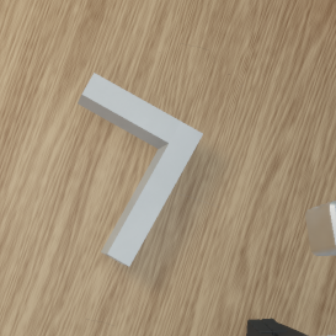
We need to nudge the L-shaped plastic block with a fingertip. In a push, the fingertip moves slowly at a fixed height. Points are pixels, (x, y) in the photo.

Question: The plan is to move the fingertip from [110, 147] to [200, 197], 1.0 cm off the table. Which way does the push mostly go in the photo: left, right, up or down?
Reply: right

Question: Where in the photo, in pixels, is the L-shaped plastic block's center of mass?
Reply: [141, 161]

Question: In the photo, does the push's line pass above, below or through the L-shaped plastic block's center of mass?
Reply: Through it

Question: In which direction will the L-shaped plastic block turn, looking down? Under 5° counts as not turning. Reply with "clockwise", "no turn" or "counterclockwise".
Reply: no turn
